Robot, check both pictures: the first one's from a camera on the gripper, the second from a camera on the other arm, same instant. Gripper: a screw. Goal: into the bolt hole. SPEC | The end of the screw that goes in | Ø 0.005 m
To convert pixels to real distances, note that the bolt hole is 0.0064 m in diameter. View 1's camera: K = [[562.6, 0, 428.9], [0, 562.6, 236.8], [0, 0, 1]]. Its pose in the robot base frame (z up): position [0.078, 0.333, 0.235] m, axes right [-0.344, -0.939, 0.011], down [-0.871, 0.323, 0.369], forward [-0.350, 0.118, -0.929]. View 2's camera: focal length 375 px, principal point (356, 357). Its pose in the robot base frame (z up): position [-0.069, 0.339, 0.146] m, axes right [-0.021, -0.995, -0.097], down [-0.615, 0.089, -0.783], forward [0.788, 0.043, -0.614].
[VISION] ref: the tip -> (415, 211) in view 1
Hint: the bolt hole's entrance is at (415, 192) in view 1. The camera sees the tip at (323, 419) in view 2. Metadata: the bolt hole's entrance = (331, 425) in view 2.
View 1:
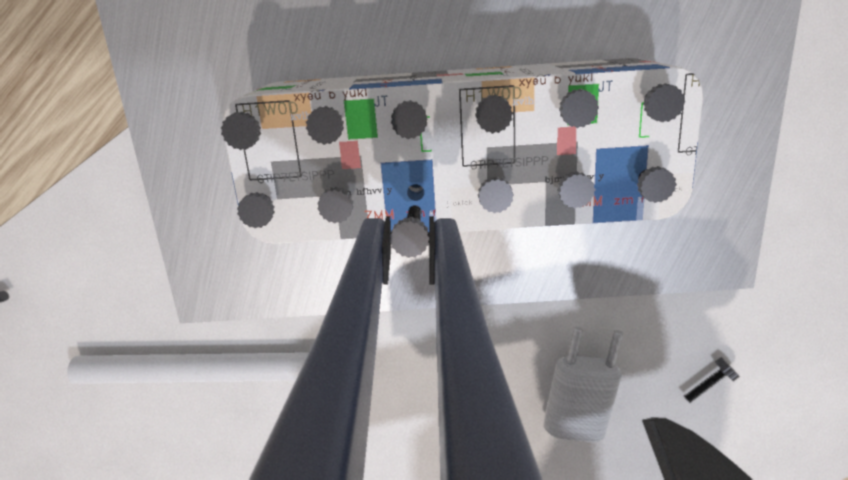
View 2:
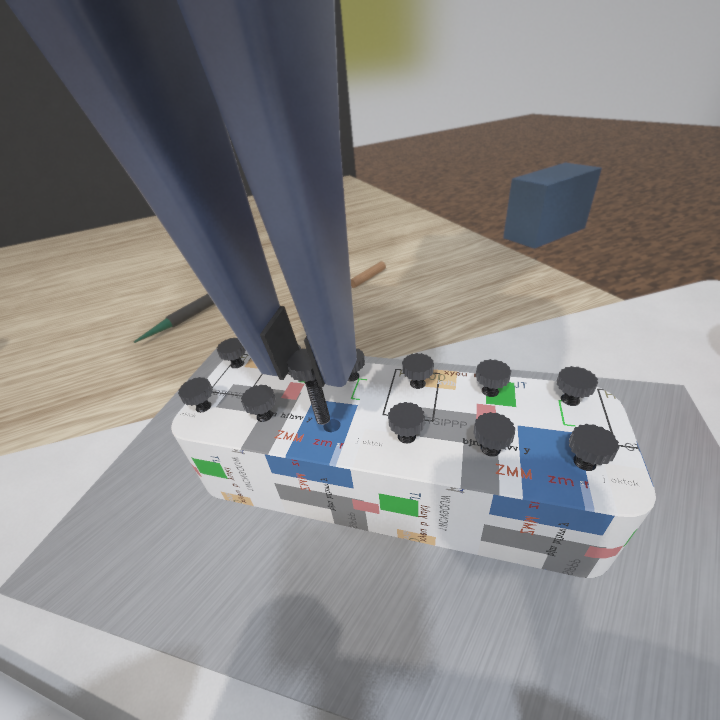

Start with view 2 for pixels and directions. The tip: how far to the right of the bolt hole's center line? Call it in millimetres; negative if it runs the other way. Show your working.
Tip at (323, 419), bolt hole at (331, 425)
Gap along the axis ≈ 7.8 mm
Pushed straight in, it lands at (326, 434)
Its miss has a component of 6.9 px to the left
Scale that way ≈ 2.79 px/mm
Offset = 6.9 / 2.79 = 2.5 mm
So: -2.5
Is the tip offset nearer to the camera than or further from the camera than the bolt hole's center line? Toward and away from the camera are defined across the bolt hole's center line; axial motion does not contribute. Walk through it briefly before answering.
View 2: tip at (323, 419), bolt hole at (331, 425)
View 1: tip at (415, 211), bolt hole at (415, 192)
Let g be the gap along the axis, d the offset away from view 2's camera, and s the offset to the right in view 2
s ≈ -2.5 mm
In view 2 it looks 2.5 mm out along the axis: 0.68 g + 0.74 d + 0.01 s = 2.5
In view 1 it looks 6.6 mm out along the axis: 0.29 g - 0.79 d - 0.53 s = 6.6
Solving: g = 7.8 mm, d = -3.8 mm
So: Nearer
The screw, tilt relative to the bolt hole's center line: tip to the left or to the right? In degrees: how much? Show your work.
Tip at (323, 419)
20 mm back along its center line: (310, 375)
If it were straight, that would be at (313, 376)
The difference has a component of 2.8 px to the left
At about 3.23 px/mm, that's 2.8 / 3.23 = 0.9 mm
Its back end leans asin(0.9 / 20) = 3° that way, so its tip points to the right
So: 3° right
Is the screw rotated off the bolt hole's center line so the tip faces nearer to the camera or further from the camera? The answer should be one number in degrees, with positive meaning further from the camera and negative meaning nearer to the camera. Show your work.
If it were straight, the screw would be seen about 44° from end-on
It's seen about 45° from end-on
Its back end leans 45 - 44 = 1° further from the camera, so its tip points nearer to the camera
So: -1
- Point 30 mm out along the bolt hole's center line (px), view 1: (414, 221)
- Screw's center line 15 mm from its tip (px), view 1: (412, 226)
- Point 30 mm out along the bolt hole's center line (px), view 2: (318, 361)
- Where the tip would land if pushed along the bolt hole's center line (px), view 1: (415, 204)
